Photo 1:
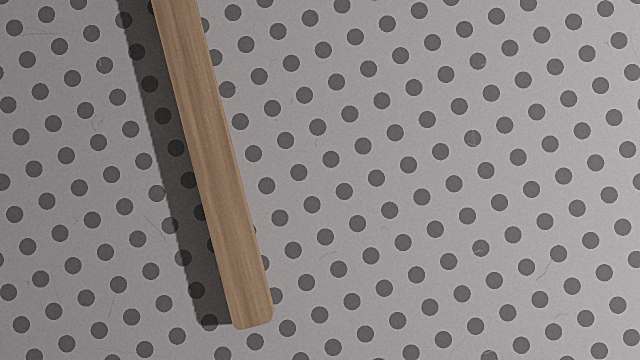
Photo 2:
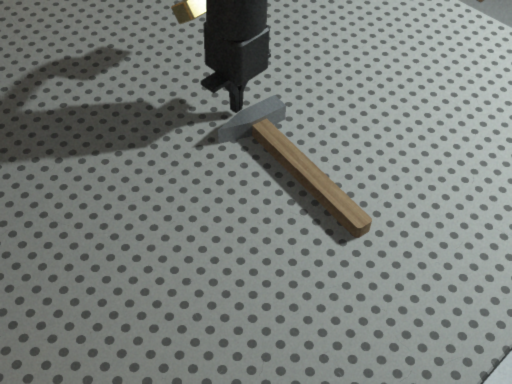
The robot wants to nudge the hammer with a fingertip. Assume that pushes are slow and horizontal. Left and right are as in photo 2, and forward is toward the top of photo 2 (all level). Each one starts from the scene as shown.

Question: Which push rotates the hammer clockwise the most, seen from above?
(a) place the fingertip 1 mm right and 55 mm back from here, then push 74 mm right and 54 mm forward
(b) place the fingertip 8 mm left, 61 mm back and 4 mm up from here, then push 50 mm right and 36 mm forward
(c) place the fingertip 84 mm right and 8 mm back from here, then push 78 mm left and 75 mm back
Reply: (c)

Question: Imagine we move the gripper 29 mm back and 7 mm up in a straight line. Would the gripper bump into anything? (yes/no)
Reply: yes

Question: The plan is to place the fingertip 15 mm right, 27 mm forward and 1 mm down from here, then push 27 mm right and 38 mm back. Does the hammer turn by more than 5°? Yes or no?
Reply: Yes

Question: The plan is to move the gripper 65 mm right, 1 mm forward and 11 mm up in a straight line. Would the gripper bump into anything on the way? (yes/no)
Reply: yes

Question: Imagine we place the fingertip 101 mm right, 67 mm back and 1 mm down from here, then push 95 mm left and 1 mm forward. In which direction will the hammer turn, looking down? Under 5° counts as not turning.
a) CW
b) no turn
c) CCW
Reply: a

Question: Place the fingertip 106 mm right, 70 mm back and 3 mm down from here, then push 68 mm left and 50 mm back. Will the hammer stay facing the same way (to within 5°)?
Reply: No

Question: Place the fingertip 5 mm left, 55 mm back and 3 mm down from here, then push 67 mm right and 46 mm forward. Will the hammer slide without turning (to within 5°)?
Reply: No

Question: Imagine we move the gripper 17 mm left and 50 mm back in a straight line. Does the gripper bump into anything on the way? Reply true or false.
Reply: true

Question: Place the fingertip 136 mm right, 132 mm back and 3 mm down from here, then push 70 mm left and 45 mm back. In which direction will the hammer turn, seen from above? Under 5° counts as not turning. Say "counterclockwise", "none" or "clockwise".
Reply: clockwise
